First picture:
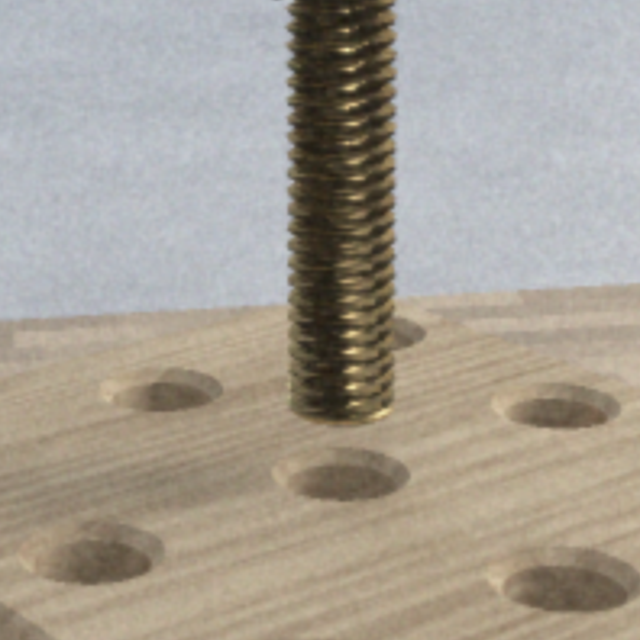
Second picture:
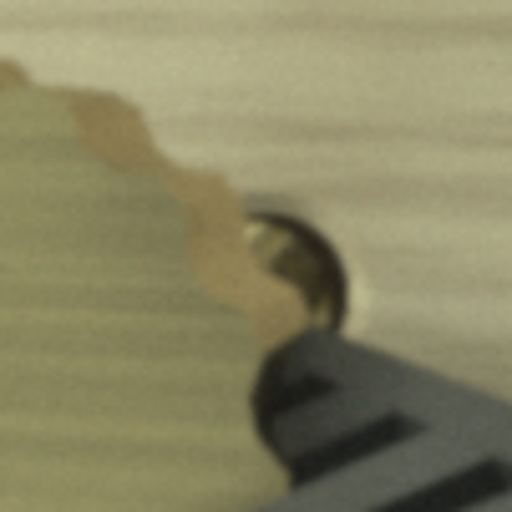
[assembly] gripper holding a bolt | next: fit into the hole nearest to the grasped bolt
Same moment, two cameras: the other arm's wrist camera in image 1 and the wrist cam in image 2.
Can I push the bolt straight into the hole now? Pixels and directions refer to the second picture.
Yes. It's lined up and straight, so push it straight in.
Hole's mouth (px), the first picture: (340, 473)
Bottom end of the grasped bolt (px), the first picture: (341, 408)
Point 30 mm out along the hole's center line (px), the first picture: (340, 279)
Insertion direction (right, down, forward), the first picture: [0.03, 0.97, 0.22]
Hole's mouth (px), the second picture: (263, 296)
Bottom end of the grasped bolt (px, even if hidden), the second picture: (243, 304)
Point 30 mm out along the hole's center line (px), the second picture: (200, 324)
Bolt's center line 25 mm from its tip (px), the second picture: (184, 331)
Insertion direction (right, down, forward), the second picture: [0.30, -0.06, 0.95]
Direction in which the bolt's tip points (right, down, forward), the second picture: [0.30, -0.07, 0.95]
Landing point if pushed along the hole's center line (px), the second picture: (263, 295)
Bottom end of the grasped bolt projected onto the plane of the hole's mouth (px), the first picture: (341, 473)
